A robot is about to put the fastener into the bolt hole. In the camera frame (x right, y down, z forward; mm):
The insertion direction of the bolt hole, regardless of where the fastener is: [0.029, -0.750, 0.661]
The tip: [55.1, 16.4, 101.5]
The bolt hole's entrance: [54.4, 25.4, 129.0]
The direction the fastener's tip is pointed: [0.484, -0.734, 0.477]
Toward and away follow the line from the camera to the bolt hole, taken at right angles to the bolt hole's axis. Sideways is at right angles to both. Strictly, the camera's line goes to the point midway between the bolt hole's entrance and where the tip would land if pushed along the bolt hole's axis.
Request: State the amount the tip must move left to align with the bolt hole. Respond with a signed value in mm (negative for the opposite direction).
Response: 13.3

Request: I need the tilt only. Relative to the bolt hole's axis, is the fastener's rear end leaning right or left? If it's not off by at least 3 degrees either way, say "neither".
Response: Left

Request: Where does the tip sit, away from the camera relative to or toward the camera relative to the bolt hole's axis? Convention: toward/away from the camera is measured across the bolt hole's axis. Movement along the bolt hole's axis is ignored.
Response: Toward
